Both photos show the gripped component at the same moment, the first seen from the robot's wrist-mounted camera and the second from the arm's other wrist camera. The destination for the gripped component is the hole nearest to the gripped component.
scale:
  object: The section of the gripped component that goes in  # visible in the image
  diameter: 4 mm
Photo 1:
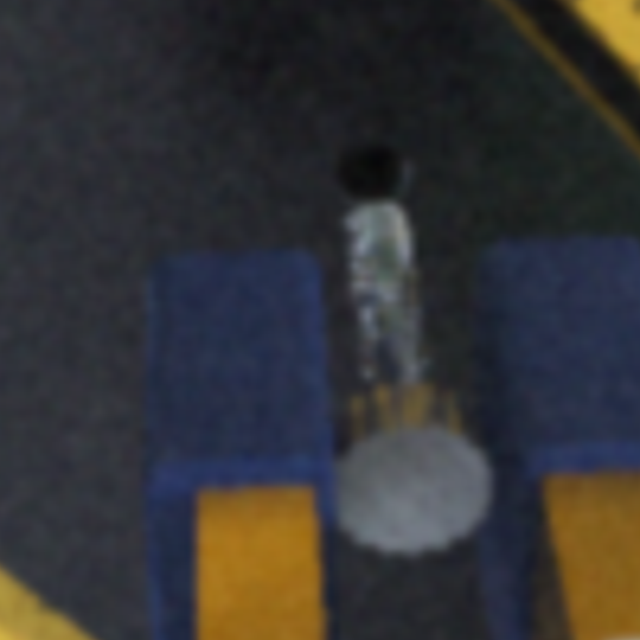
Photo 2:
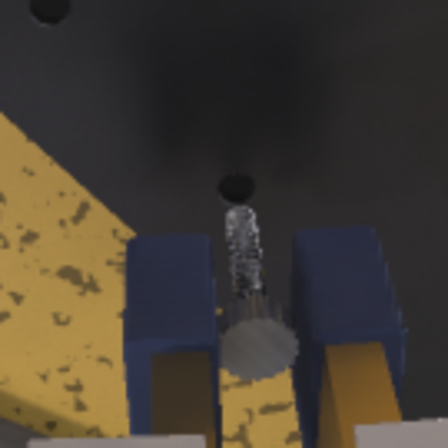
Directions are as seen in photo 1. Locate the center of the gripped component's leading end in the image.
(376, 225)

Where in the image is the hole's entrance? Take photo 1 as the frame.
(369, 176)

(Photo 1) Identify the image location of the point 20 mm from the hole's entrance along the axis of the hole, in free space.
(392, 353)

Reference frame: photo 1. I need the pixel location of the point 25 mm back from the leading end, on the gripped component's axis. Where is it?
(408, 474)

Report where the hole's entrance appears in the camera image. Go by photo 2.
(237, 189)

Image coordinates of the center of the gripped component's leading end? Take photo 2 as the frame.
(240, 217)

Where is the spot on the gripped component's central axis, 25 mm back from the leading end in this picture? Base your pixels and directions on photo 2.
(256, 342)

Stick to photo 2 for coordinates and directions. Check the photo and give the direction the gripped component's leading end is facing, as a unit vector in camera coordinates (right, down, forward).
[-0.05, -0.49, 0.87]

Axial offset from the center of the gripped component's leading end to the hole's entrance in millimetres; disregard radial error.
6.4 mm

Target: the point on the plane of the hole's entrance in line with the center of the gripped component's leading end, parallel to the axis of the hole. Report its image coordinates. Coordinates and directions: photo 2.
(237, 191)

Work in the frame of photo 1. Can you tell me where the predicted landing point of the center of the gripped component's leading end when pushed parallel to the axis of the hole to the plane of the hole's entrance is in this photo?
(369, 173)

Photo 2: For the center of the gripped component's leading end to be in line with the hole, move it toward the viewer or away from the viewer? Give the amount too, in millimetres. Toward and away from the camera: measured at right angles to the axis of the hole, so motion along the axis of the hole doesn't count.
toward, 0.2 mm

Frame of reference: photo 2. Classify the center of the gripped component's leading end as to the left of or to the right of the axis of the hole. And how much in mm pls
0.0 mm

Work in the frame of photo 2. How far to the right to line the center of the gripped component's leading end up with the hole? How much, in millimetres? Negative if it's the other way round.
0.0

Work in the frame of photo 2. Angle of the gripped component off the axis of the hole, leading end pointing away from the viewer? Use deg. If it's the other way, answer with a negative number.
0
